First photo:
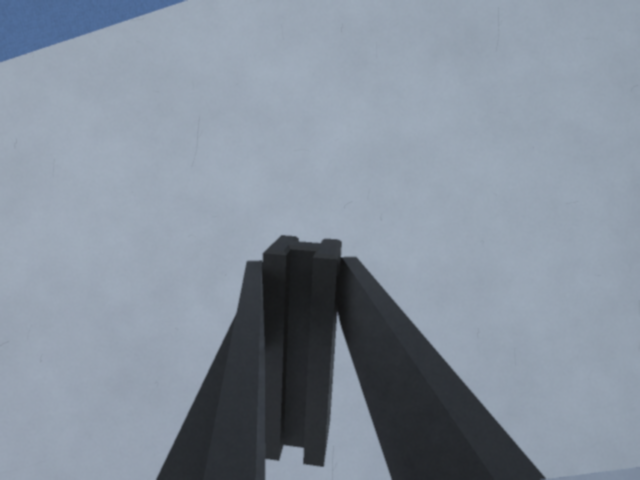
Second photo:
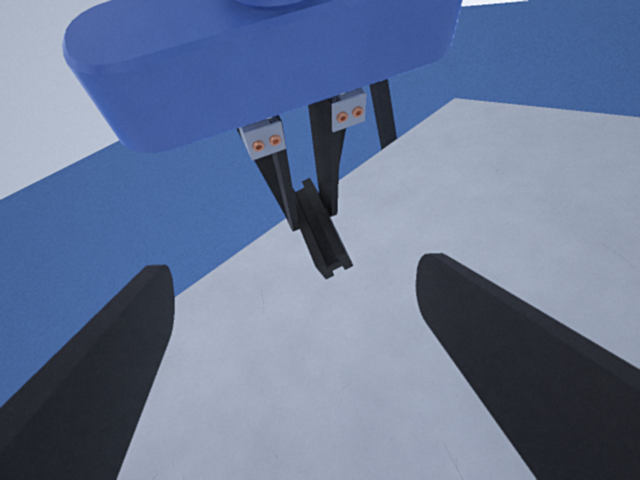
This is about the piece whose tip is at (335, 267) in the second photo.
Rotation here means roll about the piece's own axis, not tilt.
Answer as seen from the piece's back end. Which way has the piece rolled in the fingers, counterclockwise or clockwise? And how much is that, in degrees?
clockwise, 15 degrees
